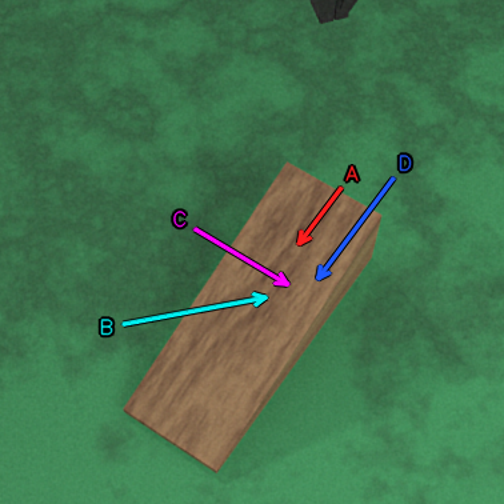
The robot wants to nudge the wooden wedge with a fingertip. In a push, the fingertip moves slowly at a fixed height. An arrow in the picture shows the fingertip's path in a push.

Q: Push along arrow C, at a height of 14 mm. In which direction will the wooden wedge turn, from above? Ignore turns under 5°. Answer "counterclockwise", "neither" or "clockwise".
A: clockwise
